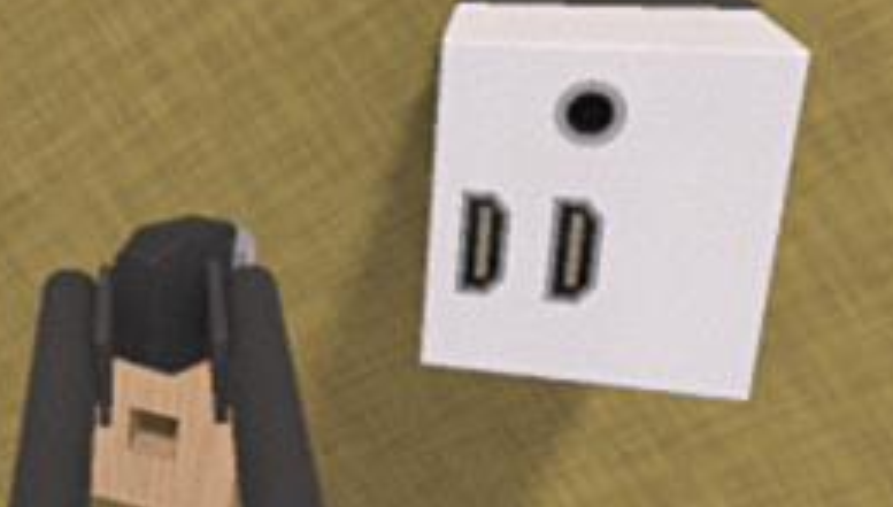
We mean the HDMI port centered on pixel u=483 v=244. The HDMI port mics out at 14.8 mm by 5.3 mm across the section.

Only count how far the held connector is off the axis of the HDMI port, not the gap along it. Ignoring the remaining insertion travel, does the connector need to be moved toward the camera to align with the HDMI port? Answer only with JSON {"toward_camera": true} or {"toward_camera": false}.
{"toward_camera": true}

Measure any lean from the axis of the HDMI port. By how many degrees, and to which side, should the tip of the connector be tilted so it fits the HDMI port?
19° to the left

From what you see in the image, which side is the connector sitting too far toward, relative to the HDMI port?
The left

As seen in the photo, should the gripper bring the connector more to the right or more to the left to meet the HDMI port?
It should bring it more to the right.

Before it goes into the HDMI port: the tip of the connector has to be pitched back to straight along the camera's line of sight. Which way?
Toward the lens

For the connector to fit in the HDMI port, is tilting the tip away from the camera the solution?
No
